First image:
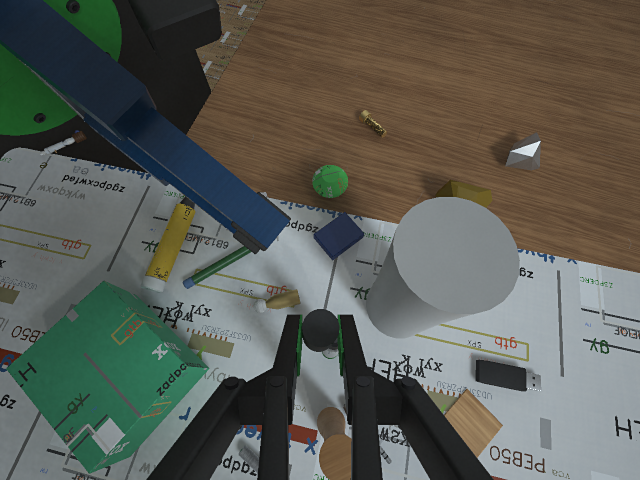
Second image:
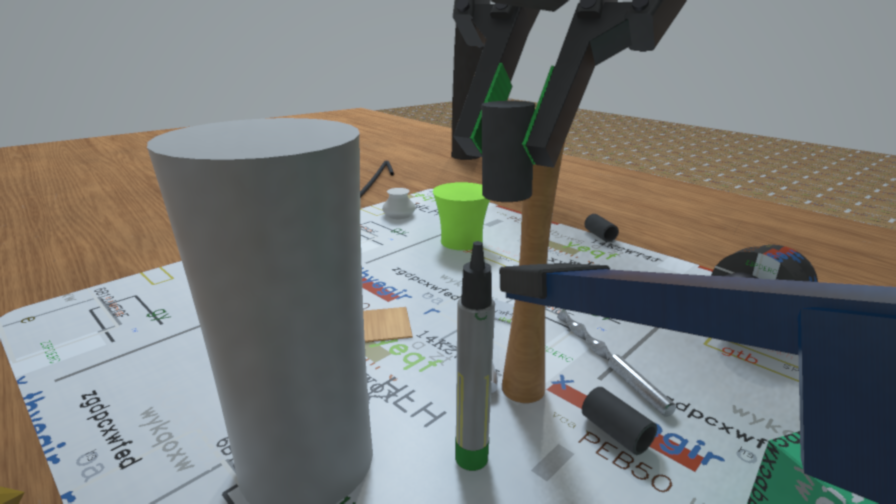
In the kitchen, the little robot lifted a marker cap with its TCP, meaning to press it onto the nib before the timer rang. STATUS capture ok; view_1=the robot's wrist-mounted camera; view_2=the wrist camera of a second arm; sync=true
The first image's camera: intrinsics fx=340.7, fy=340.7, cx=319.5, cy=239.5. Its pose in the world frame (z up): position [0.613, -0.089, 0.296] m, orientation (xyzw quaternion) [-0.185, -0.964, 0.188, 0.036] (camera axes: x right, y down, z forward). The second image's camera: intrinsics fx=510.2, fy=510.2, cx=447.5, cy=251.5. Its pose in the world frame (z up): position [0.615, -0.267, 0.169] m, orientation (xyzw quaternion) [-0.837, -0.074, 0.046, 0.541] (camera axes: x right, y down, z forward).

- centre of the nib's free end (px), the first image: (335, 336)
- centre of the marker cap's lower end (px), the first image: (318, 335)
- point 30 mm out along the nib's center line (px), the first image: (337, 328)
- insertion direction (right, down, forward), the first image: [0.00, 0.38, 0.93]
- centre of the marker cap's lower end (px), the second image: (507, 195)
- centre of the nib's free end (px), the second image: (478, 243)
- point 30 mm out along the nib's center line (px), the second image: (480, 157)
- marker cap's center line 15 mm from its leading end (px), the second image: (507, 148)
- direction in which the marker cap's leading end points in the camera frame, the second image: [0.03, 0.92, 0.39]
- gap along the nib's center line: 18.4 mm
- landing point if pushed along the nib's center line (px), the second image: (504, 247)
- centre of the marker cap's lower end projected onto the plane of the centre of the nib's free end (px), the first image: (318, 339)
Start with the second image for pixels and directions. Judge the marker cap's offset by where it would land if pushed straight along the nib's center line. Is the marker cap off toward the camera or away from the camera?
toward the camera
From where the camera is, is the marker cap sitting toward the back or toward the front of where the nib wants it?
front
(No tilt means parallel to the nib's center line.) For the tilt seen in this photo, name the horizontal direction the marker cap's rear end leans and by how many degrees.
Left, 2°
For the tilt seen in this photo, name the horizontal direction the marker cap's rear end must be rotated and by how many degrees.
Right, 2°
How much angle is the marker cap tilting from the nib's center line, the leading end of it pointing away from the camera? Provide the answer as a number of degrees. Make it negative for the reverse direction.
-1
